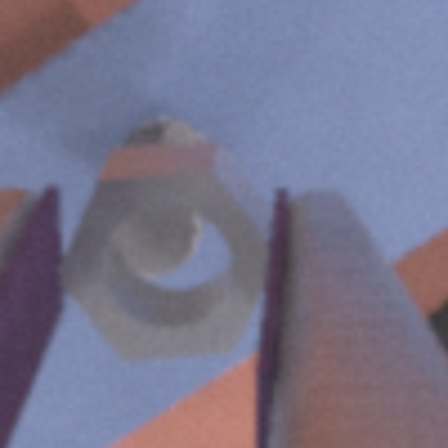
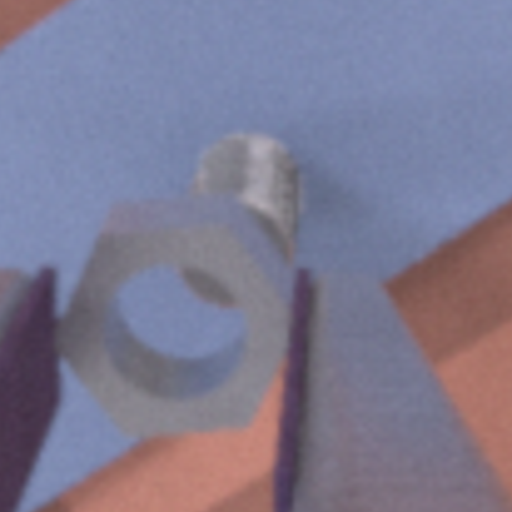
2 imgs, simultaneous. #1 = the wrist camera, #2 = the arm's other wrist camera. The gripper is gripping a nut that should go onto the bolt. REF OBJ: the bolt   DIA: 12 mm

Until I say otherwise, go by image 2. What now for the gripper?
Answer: Move the nut 3 mm to the right and 3 mm nearer to the camera. Then slide it straight on.
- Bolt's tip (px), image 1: x=146, y=229
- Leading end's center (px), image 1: x=176, y=231
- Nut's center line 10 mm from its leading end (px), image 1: x=167, y=267
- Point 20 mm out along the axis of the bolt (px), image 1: x=123, y=299
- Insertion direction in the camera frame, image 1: [-0.02, -0.29, 0.96]
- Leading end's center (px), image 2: x=186, y=294
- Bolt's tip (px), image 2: x=232, y=253
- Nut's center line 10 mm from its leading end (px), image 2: x=175, y=332
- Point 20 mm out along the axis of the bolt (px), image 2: x=215, y=328
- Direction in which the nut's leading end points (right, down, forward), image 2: [-0.01, -0.30, 0.95]
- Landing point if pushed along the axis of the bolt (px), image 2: x=192, y=272
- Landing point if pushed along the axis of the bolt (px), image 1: x=181, y=212
